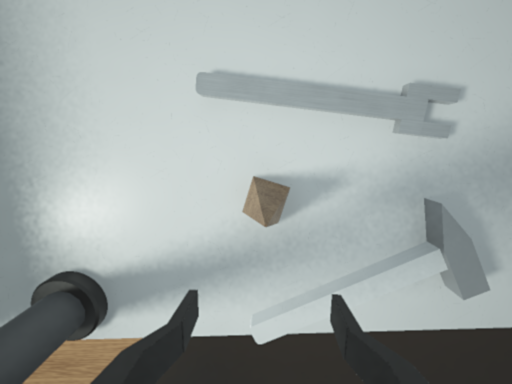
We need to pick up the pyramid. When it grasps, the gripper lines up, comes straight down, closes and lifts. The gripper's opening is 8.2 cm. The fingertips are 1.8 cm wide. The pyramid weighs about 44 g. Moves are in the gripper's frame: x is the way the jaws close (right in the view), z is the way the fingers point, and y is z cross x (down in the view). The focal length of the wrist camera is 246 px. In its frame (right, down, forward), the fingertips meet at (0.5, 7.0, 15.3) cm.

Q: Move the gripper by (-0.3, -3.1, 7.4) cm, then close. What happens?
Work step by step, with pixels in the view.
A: Open fingertips: (216, 220) and (308, 222)
Their height above the table: 7.6 cm
Way in: clear.
The fingers overlap it by 2.2 cm from their tips.
Width at the pads: 1.4 cm
Once gripped, the pads press on it about 15° from head-on.
Weight: about 44 g
Center of mass: (265, 204), 0.0 cm horizontally from the middle of where it's gripped
The pads can hold that.
Answer: It's held firmly, and lifts cleanly.

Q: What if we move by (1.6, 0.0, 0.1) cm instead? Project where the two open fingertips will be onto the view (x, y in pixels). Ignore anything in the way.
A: (225, 302) and (356, 307)

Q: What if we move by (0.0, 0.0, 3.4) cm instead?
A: (210, 275) and (319, 278)
